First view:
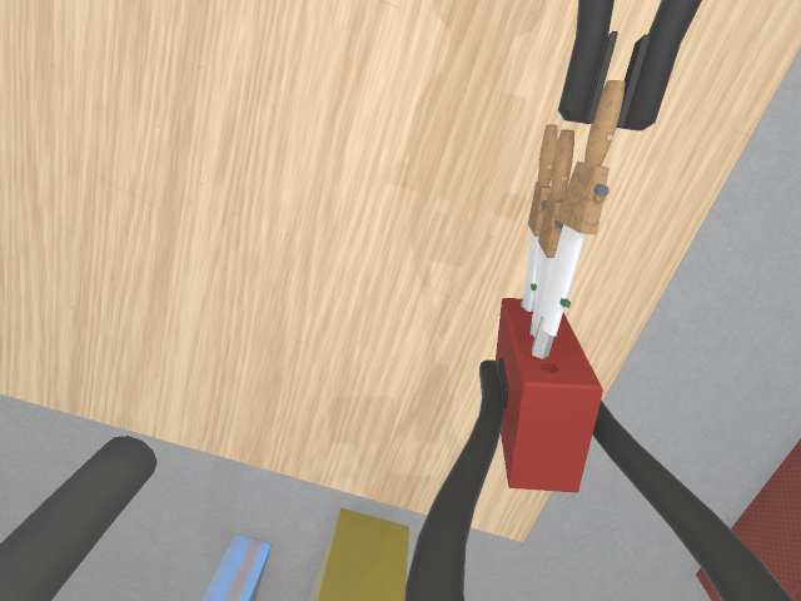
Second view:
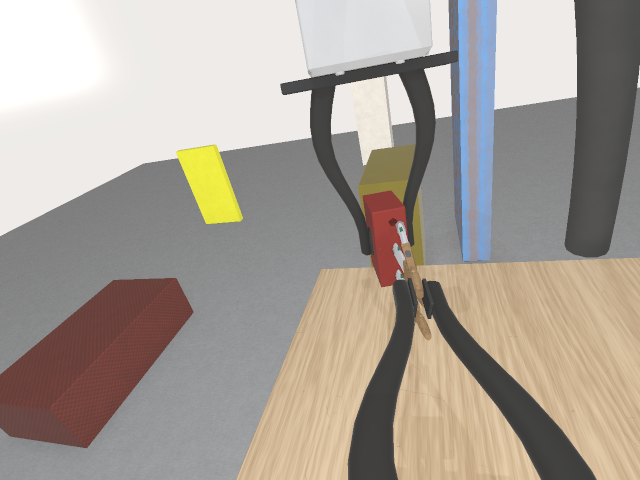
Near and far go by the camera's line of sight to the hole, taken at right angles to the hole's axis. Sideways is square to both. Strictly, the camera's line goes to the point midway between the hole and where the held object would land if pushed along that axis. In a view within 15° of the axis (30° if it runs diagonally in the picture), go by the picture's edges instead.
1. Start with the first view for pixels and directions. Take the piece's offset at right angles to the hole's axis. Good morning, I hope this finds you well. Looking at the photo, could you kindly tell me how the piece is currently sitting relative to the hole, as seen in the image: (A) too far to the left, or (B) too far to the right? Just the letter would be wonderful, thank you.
A

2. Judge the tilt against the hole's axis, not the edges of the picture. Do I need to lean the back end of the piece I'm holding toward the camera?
Yes.

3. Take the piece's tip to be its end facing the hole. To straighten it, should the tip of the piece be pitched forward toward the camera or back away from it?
The tip should be pitched back away from the camera.

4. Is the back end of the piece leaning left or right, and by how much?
Right, 5.7°

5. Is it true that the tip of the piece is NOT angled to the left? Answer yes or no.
no

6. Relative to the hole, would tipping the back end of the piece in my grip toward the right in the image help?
No
